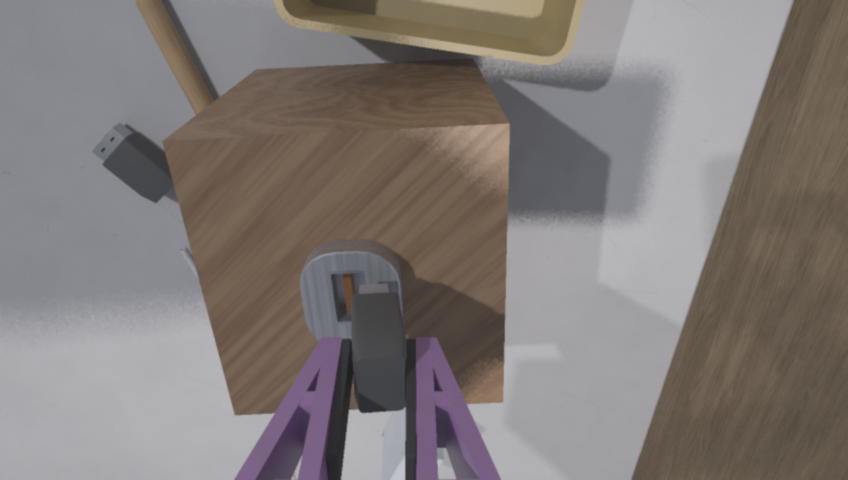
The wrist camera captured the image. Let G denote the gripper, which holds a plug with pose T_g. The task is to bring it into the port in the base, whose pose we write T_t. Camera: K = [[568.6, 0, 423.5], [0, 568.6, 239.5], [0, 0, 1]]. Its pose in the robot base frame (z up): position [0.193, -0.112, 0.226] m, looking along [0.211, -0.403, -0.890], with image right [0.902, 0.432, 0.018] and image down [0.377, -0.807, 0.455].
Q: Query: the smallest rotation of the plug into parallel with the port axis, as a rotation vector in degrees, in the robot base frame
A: [5, -5, 0]

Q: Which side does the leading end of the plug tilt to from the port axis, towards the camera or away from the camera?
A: away

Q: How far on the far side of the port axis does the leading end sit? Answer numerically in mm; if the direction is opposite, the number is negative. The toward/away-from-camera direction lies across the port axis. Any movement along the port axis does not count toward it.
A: -2.0

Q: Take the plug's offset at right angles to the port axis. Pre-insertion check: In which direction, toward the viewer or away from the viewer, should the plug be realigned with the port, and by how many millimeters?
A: Away from the viewer, 2.0 mm

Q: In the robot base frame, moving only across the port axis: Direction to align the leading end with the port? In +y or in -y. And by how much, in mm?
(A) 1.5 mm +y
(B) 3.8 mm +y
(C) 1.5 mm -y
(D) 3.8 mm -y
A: D

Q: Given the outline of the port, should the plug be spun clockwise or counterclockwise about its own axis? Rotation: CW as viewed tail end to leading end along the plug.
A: counterclockwise

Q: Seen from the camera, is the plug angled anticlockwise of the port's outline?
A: No

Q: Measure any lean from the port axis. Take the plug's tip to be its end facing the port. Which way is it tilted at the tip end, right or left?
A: left

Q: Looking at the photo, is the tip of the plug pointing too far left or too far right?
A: It's pointing too far left.

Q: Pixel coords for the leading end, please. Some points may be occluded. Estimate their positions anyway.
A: [374, 308]

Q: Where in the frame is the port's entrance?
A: [348, 297]

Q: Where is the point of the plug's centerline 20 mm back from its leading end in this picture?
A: [378, 355]

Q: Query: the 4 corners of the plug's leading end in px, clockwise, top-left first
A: [359, 284], [387, 282], [388, 331], [361, 332]

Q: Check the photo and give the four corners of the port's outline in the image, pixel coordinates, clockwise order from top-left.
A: [330, 274], [360, 272], [365, 320], [337, 321]

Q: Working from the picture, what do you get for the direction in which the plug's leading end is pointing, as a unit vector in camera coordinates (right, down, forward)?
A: [-0.13, -0.41, 0.90]

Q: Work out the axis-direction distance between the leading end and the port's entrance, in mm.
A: 6.2

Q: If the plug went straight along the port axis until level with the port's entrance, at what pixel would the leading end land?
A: [375, 295]
